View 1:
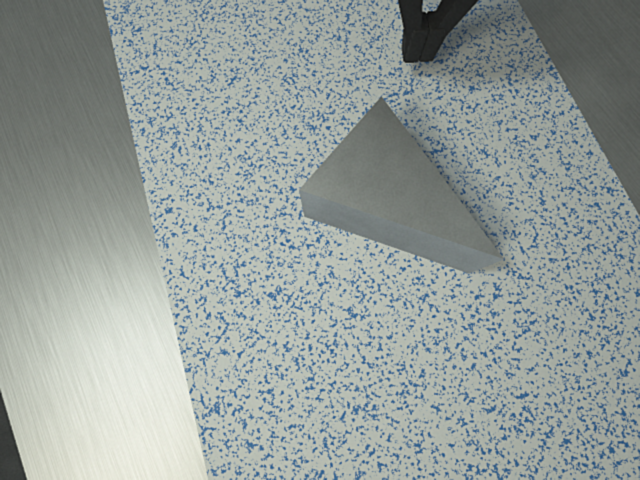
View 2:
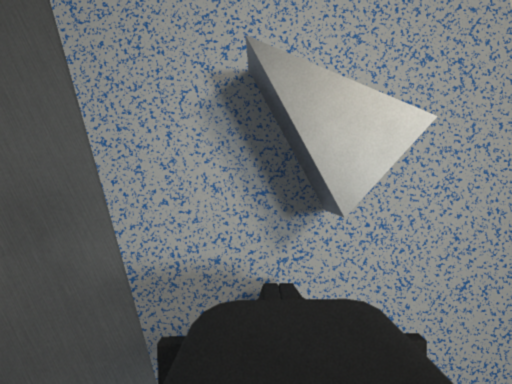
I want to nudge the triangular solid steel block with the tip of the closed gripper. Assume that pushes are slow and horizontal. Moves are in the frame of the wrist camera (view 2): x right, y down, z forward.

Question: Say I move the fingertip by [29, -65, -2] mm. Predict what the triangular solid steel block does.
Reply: It slides, and turns counterclockwise by about 20° (seen from above).
